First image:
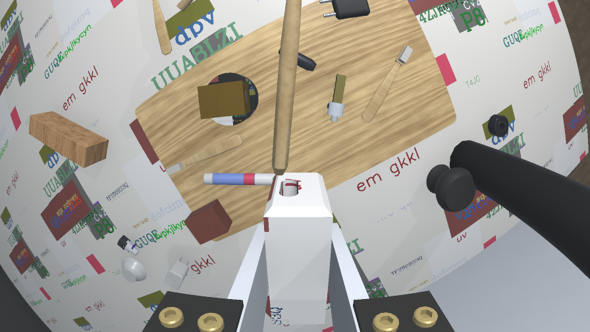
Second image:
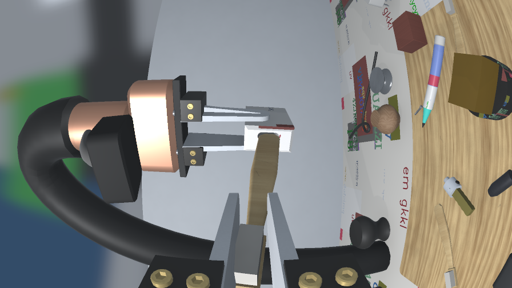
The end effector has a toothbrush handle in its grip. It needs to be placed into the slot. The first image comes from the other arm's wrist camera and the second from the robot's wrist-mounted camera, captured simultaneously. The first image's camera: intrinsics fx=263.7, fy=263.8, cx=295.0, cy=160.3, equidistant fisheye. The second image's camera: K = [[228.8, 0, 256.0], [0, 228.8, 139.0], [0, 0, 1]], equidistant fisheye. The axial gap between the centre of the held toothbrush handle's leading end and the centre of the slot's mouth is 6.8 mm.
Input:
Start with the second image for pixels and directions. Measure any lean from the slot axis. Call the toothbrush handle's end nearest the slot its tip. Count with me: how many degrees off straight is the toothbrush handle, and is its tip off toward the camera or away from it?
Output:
3 degrees, toward the camera.

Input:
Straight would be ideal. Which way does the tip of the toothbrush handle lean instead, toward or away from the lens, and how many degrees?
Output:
Toward the lens, 3°

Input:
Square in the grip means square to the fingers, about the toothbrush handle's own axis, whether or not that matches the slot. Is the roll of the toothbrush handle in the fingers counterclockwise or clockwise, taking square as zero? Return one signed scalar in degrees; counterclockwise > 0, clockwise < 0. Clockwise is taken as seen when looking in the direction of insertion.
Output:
0

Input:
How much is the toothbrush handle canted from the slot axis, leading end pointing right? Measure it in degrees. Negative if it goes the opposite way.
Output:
10

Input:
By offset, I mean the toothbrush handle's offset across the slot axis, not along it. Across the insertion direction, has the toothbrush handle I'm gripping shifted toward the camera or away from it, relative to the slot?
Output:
It has shifted toward the camera.
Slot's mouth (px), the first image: (289, 187)
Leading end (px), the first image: (279, 169)
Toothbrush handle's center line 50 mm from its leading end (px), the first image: (291, 22)
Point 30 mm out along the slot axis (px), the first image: (288, 103)
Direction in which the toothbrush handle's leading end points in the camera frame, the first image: [-0.09, 0.91, 0.41]
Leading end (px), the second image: (269, 135)
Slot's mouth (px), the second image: (268, 136)
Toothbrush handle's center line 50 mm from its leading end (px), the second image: (262, 180)
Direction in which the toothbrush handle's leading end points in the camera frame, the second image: [0.12, -0.49, 0.86]
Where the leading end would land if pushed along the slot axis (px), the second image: (268, 132)
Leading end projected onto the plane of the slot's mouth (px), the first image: (279, 187)

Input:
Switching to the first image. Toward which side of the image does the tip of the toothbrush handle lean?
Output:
Left
